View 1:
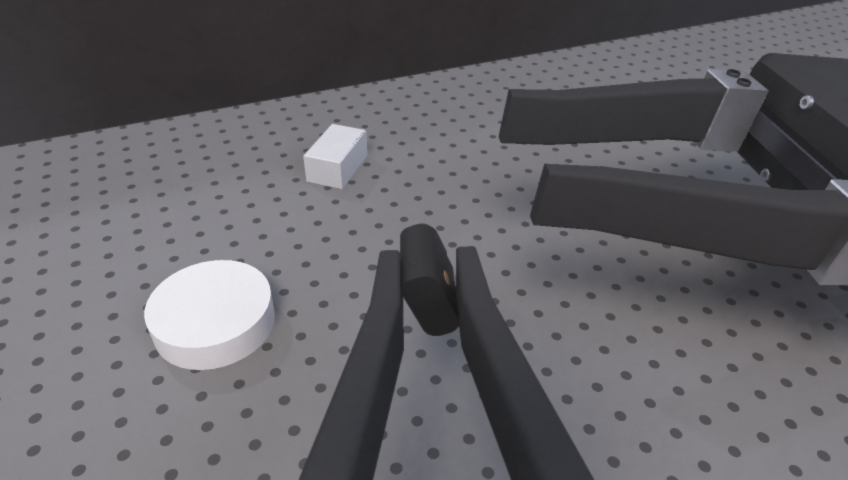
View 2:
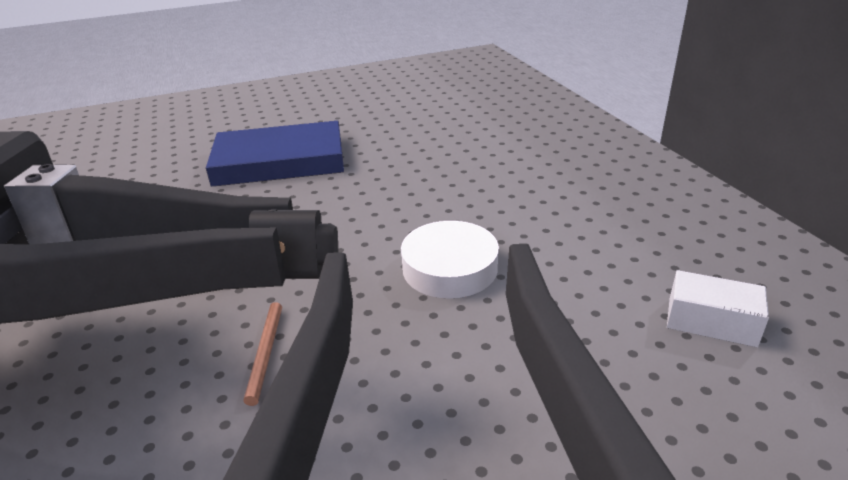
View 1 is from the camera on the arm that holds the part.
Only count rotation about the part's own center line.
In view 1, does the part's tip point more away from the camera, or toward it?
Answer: away
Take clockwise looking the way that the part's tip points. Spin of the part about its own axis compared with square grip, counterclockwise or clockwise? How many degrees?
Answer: counterclockwise, 20°
